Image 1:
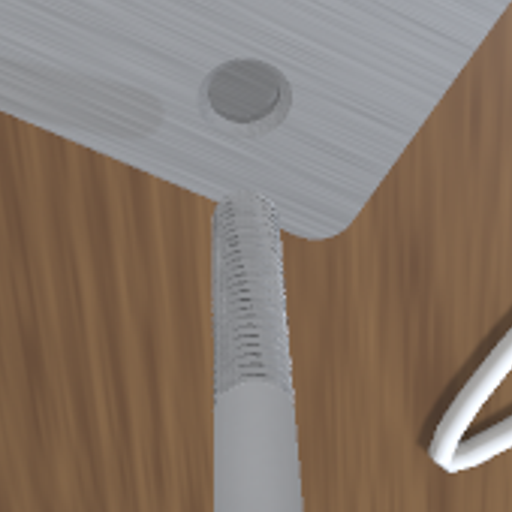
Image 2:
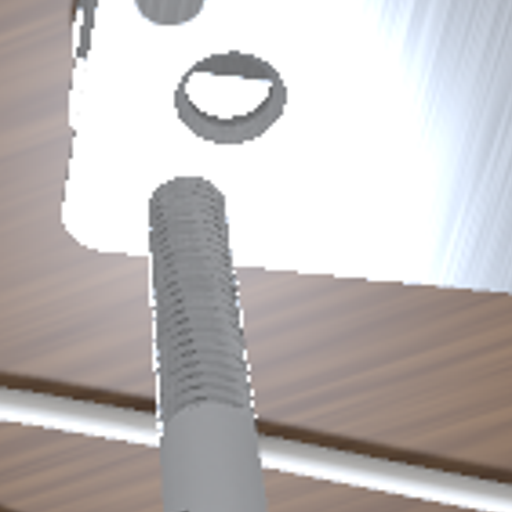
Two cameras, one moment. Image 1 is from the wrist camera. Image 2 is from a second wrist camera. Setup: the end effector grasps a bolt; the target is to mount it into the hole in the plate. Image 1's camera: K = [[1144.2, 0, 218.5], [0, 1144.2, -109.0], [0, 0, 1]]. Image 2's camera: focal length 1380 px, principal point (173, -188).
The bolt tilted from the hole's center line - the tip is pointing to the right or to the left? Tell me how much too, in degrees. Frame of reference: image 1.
right, 1°
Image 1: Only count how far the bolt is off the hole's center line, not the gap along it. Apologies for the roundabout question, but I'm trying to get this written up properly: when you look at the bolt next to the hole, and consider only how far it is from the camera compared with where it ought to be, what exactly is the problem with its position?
It's too far from the camera
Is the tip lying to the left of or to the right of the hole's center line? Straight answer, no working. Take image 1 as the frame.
left
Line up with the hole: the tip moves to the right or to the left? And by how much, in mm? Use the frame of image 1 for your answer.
right, 1.1 mm
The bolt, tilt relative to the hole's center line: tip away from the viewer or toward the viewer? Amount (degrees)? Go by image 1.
away, 1°
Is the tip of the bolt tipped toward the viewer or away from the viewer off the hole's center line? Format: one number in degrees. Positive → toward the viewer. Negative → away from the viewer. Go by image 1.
-1
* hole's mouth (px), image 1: (244, 99)
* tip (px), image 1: (245, 216)
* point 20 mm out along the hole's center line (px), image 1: (253, 197)
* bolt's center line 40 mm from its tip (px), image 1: (258, 509)
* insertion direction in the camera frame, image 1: [-0.03, -0.39, 0.92]
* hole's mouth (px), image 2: (230, 98)
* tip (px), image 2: (186, 205)
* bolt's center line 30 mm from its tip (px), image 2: (209, 446)
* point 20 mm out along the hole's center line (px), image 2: (246, 220)
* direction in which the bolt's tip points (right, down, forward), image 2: [-0.05, -0.37, 0.93]
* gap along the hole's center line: 16.2 mm
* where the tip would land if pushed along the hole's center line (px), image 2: (179, 109)
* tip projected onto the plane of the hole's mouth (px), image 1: (239, 135)
